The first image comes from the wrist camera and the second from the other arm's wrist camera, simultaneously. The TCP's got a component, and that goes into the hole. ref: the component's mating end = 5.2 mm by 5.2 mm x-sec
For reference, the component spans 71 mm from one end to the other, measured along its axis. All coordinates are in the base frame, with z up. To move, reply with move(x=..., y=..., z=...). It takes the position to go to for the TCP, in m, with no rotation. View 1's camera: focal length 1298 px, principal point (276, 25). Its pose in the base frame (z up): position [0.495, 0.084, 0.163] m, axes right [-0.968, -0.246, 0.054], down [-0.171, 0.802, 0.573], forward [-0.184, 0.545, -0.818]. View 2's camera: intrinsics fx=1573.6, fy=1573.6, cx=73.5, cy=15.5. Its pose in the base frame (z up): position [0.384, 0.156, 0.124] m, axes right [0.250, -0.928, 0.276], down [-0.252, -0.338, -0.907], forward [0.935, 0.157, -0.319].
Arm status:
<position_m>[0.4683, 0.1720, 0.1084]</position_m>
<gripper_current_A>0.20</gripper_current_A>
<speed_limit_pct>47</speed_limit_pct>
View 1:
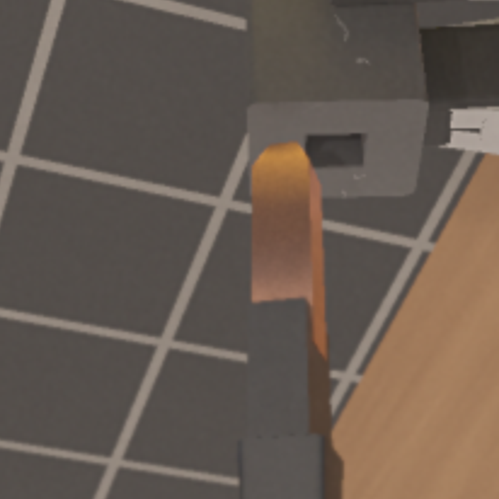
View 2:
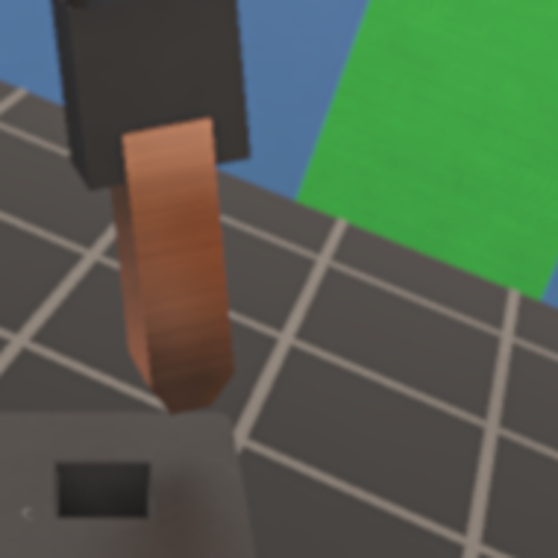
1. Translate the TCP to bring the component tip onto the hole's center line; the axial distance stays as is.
move(x=0.4624, y=0.1755, z=0.1071)
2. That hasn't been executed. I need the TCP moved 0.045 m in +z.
move(x=0.4683, y=0.1720, z=0.1534)
